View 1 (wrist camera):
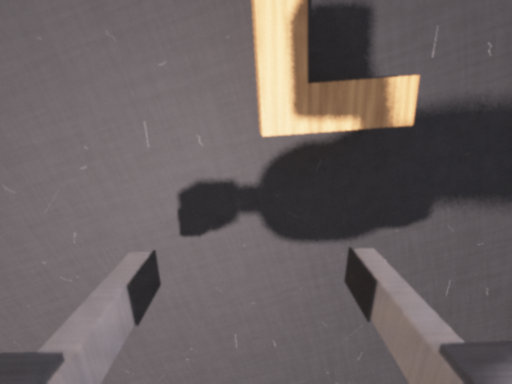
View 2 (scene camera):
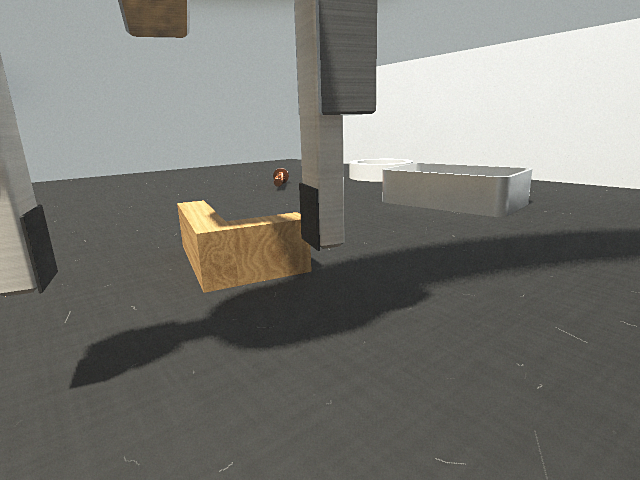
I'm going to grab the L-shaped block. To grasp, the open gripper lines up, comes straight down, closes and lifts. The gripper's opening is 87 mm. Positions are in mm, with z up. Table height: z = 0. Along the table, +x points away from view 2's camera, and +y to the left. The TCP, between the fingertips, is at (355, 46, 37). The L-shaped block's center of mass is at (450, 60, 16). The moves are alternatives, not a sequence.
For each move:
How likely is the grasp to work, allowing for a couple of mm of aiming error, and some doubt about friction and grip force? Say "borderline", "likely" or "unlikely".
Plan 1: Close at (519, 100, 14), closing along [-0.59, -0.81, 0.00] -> unlikely
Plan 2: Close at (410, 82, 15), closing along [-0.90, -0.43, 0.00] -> unlikely
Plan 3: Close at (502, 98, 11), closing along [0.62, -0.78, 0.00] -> borderline
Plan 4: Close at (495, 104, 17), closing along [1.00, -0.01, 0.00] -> unlikely
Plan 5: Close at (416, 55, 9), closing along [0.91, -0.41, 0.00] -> likely
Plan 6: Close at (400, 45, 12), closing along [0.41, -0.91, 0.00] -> unlikely
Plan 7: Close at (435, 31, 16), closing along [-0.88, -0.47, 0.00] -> likely
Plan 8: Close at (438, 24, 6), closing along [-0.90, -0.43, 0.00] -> likely
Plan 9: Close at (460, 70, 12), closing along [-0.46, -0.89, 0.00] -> unlikely
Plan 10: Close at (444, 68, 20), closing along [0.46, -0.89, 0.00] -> likely
